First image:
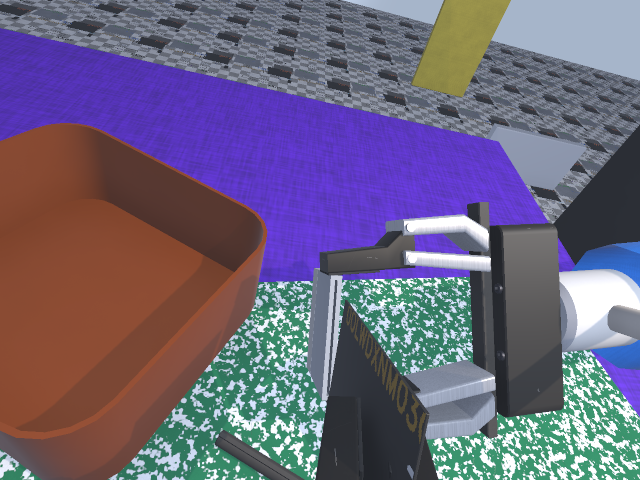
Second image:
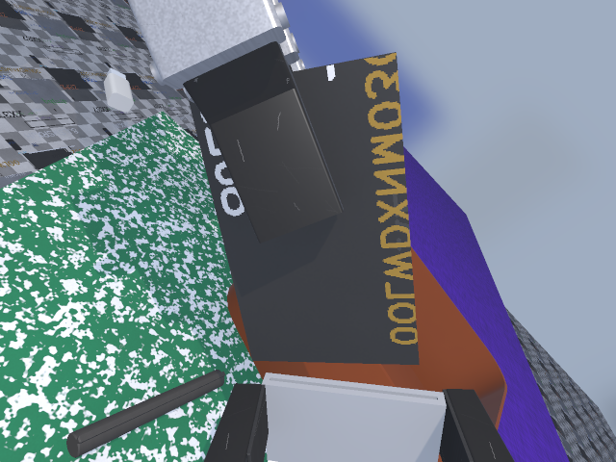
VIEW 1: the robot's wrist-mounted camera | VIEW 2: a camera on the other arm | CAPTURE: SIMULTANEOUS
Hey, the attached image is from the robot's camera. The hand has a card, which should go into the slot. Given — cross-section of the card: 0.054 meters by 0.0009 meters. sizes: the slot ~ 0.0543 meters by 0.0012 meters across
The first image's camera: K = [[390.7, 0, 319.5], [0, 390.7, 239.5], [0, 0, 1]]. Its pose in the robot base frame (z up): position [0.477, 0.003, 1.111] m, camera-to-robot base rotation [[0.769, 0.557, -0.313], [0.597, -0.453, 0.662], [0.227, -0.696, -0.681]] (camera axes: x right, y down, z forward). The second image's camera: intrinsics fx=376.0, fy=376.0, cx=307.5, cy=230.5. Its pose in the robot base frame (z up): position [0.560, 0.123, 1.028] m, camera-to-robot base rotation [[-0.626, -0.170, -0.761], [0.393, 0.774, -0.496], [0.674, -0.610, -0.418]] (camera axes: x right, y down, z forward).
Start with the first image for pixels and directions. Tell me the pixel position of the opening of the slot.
(332, 337)
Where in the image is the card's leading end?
(336, 358)
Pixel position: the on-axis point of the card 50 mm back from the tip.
(365, 426)
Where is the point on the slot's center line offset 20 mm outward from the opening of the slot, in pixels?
(342, 349)
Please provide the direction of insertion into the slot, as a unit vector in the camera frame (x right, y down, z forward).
[-0.18, 0.00, 0.98]
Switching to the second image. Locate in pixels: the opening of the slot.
(350, 388)
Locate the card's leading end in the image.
(331, 362)
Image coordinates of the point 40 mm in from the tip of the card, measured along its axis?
(312, 246)
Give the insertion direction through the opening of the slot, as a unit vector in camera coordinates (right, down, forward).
[0.01, 0.93, 0.36]
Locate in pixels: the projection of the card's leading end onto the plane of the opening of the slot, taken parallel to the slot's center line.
(330, 386)
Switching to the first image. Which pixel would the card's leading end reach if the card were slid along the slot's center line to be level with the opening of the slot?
(331, 351)
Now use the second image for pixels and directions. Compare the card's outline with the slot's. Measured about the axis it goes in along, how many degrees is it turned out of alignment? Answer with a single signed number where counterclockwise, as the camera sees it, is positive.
-3 degrees
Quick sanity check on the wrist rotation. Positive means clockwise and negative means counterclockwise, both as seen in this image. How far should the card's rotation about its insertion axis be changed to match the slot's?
-3°
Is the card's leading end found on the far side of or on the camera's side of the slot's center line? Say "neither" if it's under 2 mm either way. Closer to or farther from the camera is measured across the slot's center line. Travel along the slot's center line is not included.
neither
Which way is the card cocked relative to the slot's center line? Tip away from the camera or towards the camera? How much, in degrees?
towards, 2 deg
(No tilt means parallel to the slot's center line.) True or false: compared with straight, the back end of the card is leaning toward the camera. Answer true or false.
false
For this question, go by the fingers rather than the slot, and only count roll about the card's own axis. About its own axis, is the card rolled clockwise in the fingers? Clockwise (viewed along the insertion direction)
yes
